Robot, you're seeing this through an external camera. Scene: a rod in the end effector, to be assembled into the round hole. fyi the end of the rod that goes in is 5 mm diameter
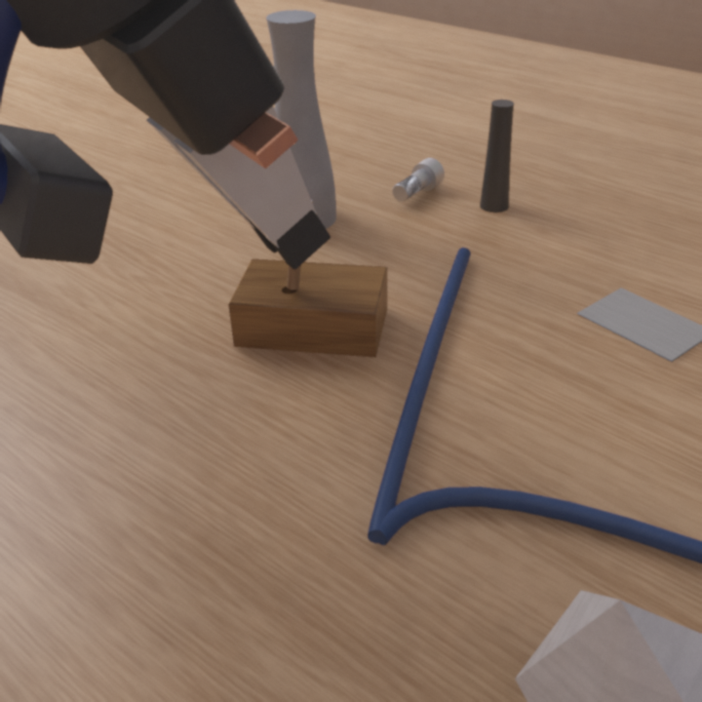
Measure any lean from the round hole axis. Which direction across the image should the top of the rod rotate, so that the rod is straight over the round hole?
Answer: Left
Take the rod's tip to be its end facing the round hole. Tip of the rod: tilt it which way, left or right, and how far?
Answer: 8° to the right
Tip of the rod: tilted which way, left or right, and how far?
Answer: 8° to the left
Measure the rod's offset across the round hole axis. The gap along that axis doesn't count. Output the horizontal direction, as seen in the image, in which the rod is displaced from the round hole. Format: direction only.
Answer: right
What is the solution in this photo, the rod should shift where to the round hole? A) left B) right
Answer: A
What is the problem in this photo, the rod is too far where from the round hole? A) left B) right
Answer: B
